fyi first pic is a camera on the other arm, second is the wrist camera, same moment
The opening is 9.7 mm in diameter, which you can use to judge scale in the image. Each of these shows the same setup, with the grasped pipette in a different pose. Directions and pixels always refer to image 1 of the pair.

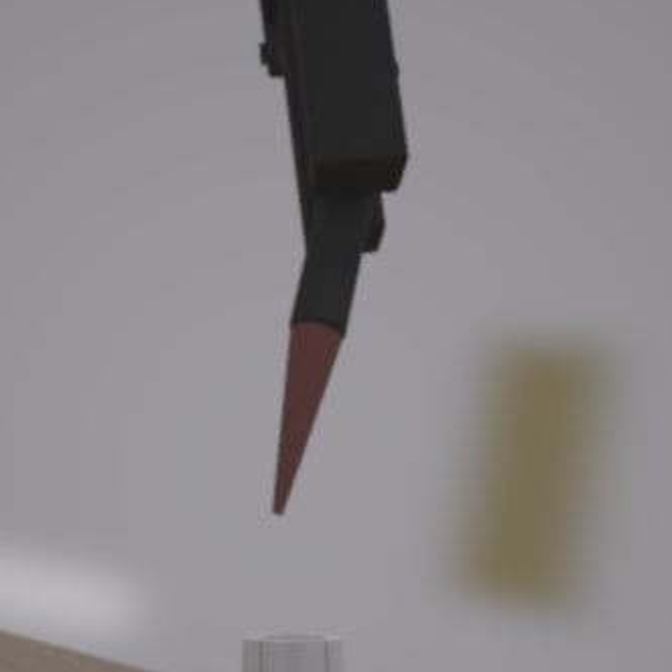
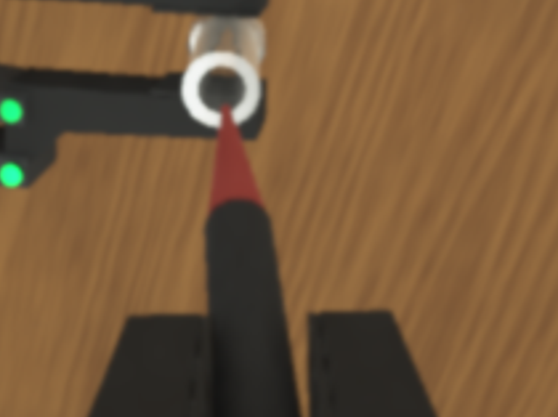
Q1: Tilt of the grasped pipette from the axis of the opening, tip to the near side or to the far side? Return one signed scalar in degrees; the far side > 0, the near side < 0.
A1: -5
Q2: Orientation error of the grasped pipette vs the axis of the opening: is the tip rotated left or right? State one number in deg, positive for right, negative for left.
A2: -12
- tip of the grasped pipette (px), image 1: [277, 513]
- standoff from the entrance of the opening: 18.0 mm

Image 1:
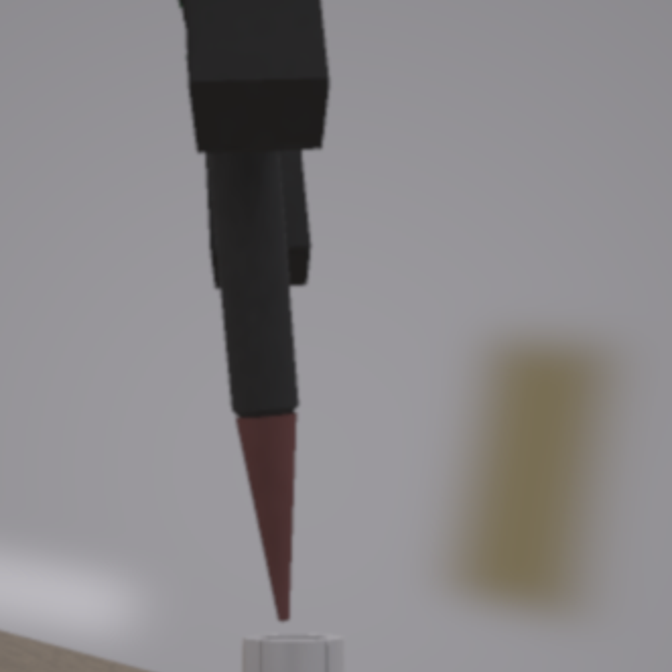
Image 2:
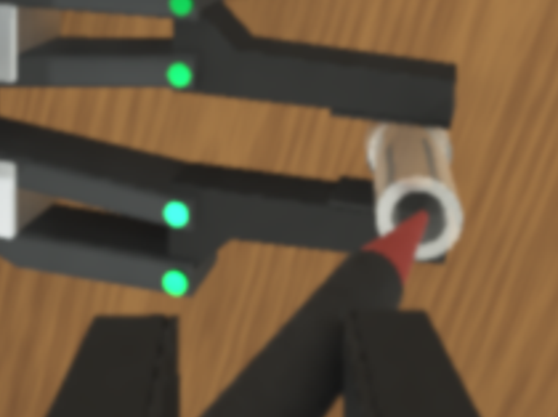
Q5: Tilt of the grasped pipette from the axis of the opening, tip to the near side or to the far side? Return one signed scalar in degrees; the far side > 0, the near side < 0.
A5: 18
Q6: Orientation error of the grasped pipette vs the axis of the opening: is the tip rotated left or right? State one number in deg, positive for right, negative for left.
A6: 5
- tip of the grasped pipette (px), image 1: [283, 619]
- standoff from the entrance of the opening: 2.5 mm

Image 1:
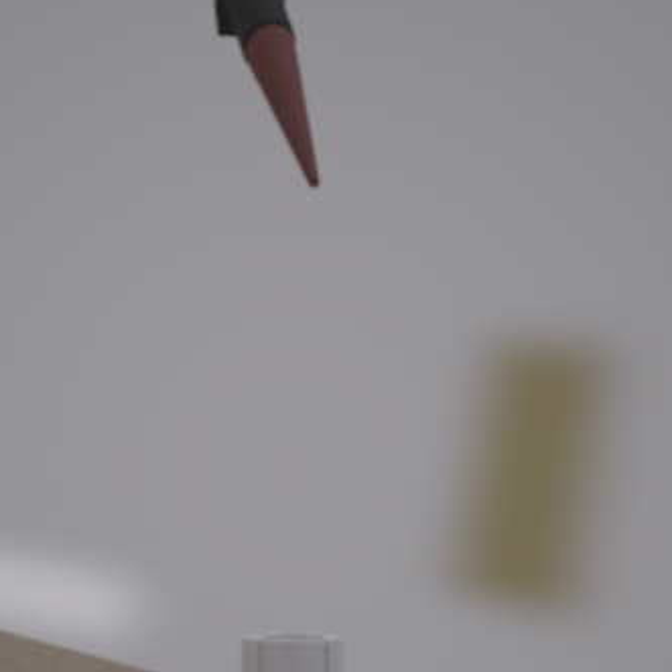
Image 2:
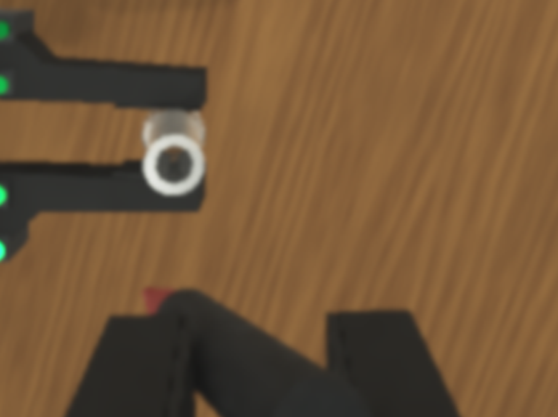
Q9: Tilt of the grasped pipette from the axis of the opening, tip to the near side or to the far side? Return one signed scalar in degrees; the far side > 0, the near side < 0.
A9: -11
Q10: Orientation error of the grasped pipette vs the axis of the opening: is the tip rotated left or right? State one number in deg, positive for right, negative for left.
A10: 14
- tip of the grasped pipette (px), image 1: [314, 183]
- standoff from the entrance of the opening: 68.3 mm

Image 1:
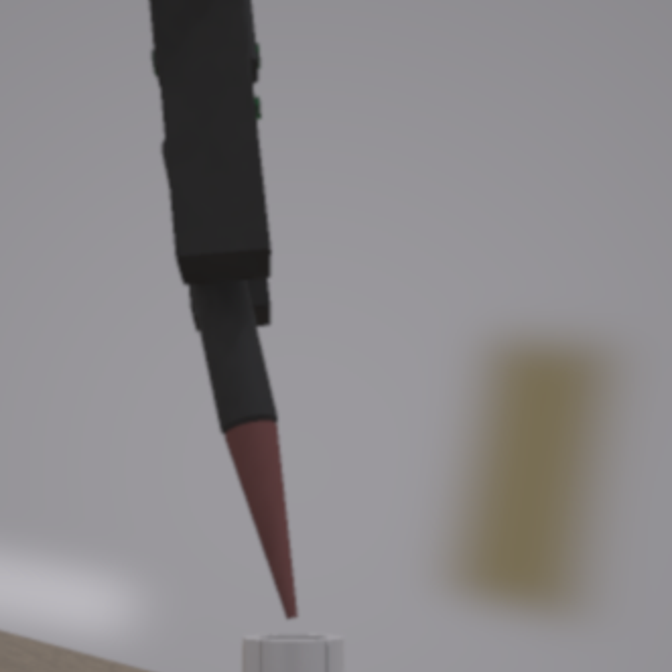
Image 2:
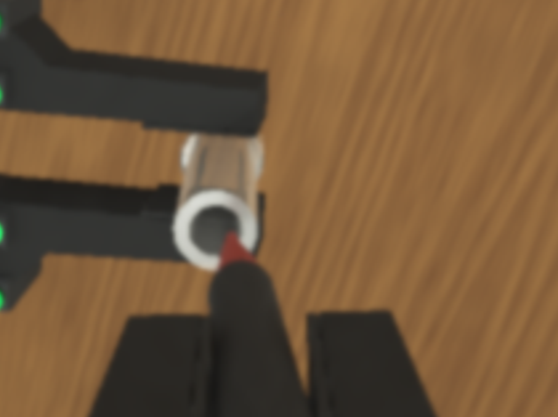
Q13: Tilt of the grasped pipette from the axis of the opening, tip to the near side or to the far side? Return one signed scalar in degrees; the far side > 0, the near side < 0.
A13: -4
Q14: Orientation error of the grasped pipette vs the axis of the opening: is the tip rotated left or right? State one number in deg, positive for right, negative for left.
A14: 13
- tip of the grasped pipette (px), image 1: [292, 618]
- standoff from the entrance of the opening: 2.5 mm

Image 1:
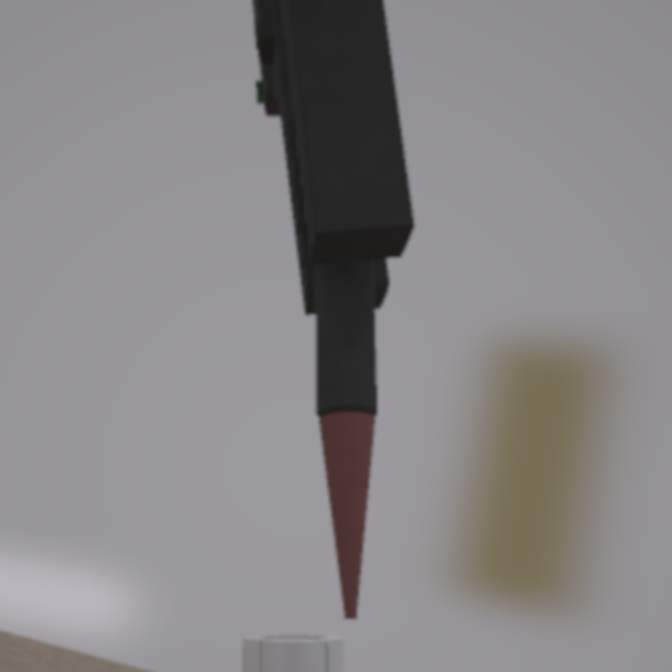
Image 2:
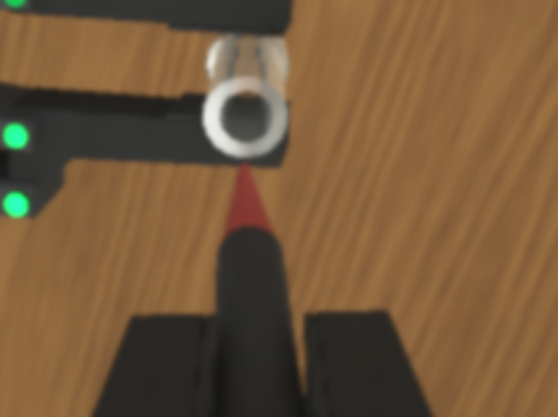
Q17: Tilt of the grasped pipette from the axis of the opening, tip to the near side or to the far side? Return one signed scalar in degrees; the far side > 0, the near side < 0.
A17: -2
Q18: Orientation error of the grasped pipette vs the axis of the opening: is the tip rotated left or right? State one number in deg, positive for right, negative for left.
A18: 0
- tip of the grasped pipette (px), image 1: [350, 619]
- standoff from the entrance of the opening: 2.6 mm

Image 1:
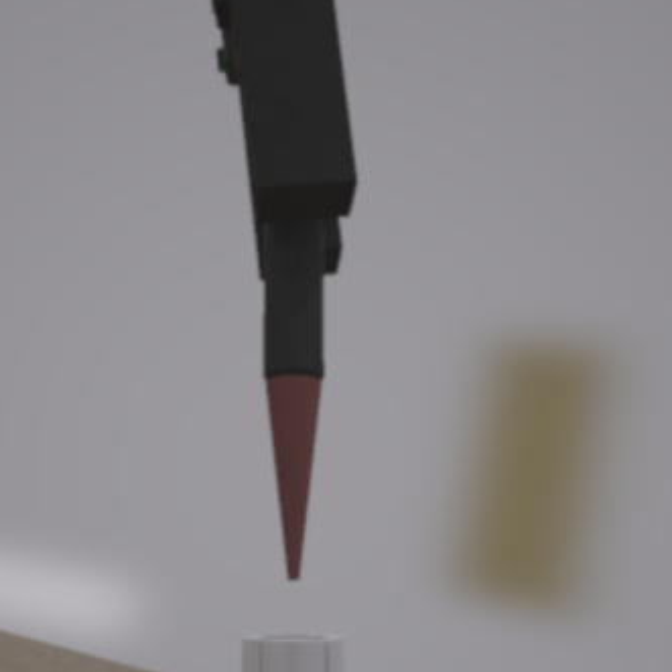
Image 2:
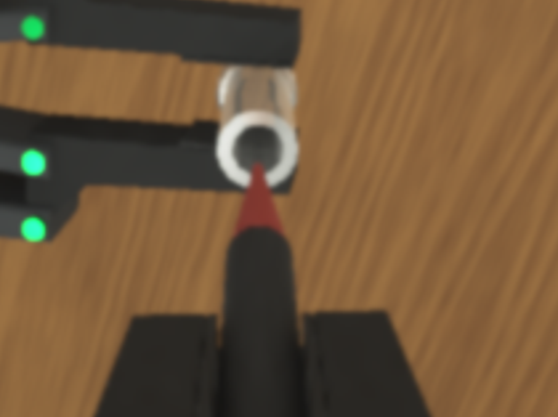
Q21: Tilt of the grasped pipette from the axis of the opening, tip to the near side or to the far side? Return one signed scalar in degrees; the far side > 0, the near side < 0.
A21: 0
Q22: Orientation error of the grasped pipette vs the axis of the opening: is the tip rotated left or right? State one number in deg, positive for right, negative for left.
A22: 0
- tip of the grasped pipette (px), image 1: [293, 580]
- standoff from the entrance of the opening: 8.1 mm
